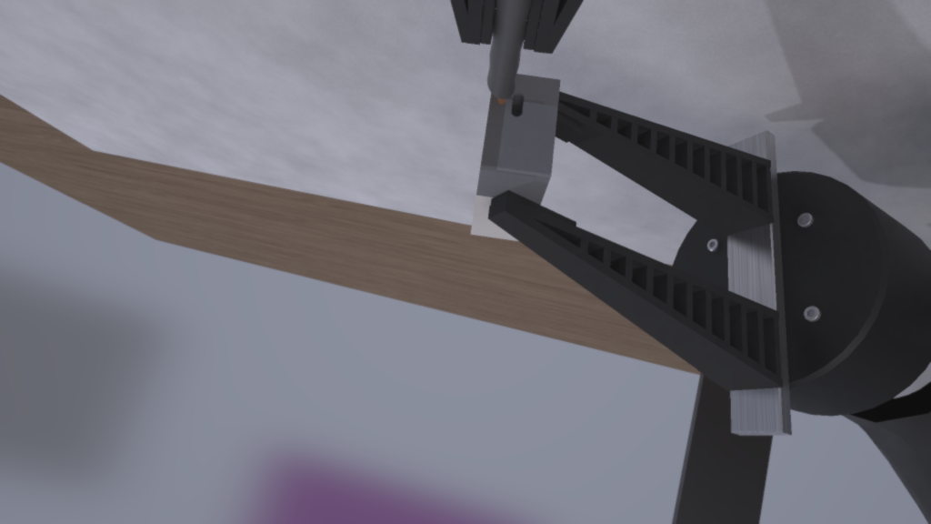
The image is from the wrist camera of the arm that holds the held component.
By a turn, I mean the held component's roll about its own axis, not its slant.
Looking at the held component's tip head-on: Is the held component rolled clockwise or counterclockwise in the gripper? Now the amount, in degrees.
22° clockwise

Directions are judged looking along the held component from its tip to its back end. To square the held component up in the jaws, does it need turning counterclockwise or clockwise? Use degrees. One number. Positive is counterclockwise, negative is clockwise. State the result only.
22
